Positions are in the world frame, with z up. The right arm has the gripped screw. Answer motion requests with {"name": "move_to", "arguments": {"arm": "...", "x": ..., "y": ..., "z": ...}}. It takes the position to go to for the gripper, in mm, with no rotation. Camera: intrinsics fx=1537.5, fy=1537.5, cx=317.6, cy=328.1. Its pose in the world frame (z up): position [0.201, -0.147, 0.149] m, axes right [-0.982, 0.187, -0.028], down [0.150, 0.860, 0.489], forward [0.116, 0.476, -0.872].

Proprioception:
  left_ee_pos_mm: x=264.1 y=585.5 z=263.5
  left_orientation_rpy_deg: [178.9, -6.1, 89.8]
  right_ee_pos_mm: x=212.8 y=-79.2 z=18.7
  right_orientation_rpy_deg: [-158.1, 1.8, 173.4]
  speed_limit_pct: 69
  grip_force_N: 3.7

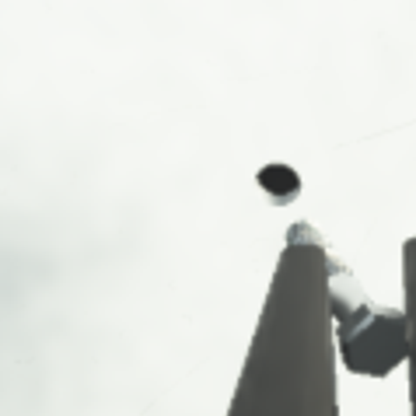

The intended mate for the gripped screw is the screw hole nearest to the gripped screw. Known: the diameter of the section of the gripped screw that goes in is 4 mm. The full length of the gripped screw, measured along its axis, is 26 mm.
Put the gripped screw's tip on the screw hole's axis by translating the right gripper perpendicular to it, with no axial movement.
{"name": "move_to", "arguments": {"arm": "right", "x": 216.5, "y": -78.3, "z": 18.7}}
